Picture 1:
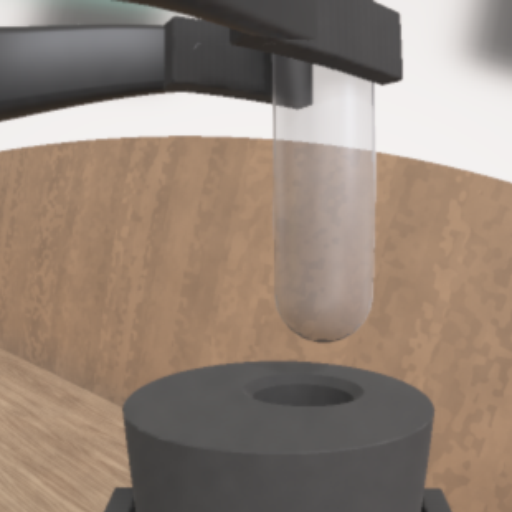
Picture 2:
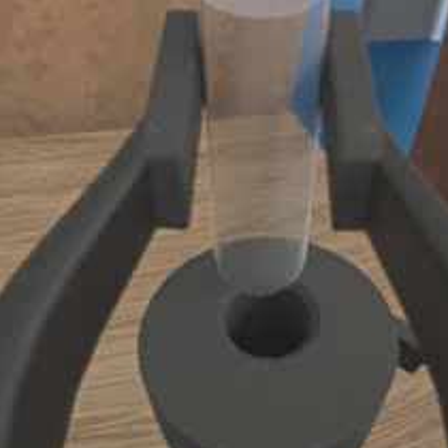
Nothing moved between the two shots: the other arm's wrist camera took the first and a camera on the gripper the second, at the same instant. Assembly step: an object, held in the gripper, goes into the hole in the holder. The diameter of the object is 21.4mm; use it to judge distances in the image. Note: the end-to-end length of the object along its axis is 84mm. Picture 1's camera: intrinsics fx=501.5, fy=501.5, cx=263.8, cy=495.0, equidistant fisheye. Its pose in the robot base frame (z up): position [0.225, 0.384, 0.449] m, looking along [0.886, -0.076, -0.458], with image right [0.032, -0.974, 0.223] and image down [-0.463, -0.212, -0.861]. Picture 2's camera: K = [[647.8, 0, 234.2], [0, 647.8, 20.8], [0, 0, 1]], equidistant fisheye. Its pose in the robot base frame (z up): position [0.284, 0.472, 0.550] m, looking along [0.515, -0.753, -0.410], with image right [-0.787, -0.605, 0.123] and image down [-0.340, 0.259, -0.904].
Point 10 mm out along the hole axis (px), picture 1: [304, 343]
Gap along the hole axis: 9 mm
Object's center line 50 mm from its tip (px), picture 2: [261, 132]
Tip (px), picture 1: [322, 341]
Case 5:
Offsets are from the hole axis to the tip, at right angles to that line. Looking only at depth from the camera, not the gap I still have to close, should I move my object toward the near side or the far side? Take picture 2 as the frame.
Toward the near side.
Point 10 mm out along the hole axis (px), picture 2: [269, 297]
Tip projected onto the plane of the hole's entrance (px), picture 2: [259, 293]
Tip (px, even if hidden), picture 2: [260, 274]
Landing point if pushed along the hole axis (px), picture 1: [321, 381]
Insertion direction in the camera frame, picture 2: [0.02, 0.82, 0.57]
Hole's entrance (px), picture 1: [303, 388]
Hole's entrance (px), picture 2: [268, 316]
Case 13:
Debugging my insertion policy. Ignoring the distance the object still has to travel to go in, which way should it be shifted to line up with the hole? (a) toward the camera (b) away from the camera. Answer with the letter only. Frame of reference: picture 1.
a
